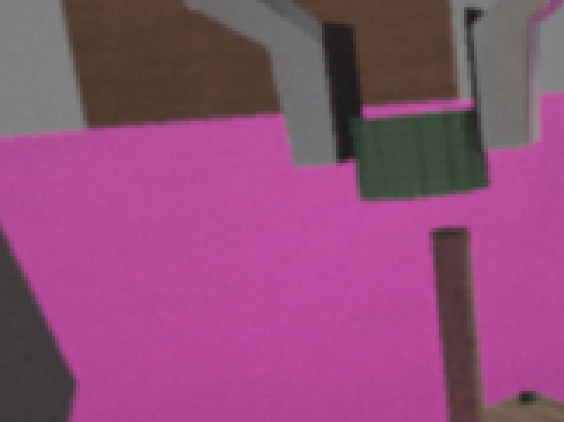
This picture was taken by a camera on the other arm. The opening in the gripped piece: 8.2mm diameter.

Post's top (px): (449, 231)
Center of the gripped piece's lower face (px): (424, 193)
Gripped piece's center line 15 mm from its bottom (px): (416, 114)
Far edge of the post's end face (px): (448, 226)
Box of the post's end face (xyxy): [429, 225, 469, 237]
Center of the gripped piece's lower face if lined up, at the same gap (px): (445, 191)
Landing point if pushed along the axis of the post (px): (428, 232)
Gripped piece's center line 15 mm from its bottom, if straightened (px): (416, 115)

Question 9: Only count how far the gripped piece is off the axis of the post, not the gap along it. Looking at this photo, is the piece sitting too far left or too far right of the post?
It's sitting too far left.

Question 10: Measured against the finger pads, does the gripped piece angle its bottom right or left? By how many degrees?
0 deg

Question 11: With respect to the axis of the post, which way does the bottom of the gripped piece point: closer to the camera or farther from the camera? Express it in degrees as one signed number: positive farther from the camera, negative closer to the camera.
-9

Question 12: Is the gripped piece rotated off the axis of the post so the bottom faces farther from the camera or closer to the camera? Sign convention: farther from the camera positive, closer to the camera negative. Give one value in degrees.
-9

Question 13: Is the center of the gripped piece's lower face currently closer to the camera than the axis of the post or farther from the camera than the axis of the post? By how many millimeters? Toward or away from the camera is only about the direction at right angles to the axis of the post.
Unclear from this view: somewhere between 2.0 mm closer and 9.0 mm farther. A closer look or another angle would help.
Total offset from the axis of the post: 4.1 mm
